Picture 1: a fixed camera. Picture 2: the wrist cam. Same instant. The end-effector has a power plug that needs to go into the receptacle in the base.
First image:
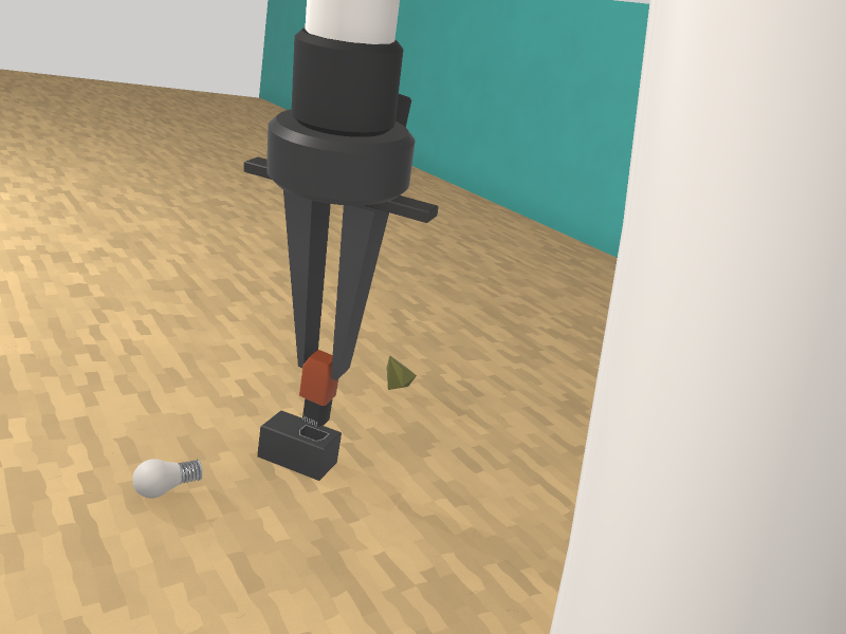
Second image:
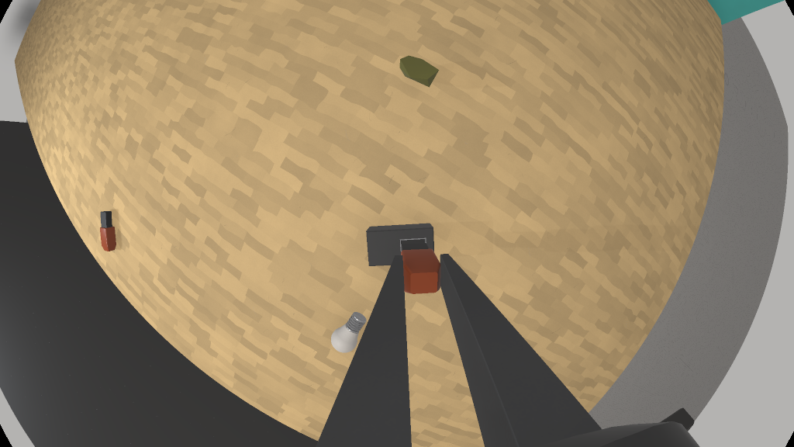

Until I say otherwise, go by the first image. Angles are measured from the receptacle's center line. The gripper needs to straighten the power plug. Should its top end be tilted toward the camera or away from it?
away
